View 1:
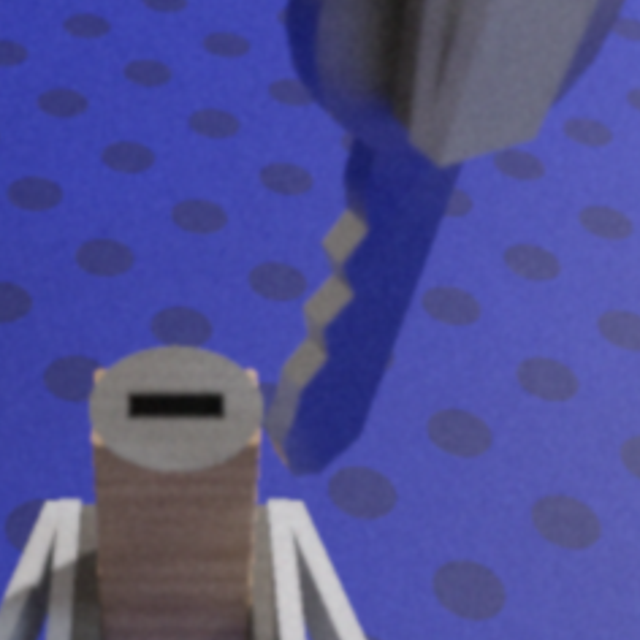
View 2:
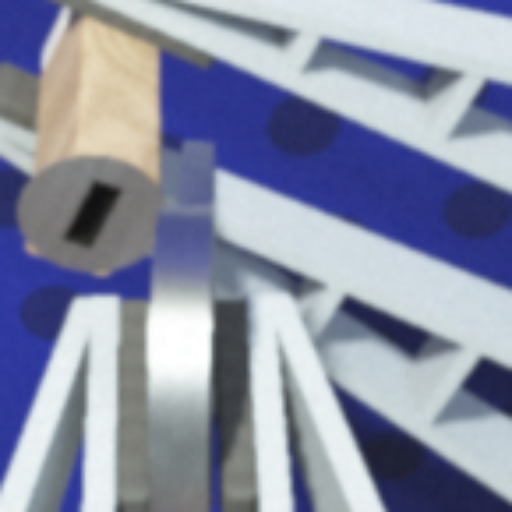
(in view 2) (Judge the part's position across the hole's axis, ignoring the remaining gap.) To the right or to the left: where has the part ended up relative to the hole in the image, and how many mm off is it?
To the right, 9 mm
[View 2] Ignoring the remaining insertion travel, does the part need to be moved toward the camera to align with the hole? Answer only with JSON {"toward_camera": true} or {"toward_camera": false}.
{"toward_camera": false}
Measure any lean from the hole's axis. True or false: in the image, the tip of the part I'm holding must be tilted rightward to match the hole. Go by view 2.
False
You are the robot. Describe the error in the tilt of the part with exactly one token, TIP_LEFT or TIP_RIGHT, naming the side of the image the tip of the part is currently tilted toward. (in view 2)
TIP_RIGHT
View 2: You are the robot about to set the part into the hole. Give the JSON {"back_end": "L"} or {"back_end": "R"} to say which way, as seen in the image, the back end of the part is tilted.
{"back_end": "L"}
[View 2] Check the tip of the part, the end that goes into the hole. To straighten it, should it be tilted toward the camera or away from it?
Toward the camera
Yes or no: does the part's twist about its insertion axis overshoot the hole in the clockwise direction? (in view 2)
No
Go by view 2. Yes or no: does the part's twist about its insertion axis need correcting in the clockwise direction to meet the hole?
Yes
